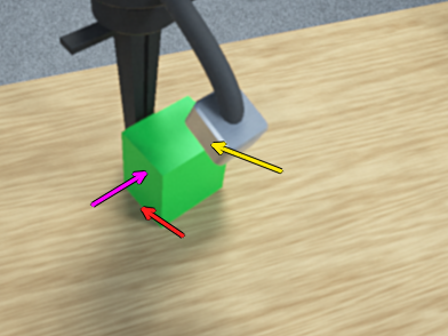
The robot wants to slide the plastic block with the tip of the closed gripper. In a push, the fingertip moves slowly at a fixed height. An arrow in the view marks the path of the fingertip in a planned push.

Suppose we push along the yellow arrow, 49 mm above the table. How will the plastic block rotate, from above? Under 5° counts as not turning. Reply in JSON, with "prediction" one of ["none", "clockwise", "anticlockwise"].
{"prediction": "anticlockwise"}
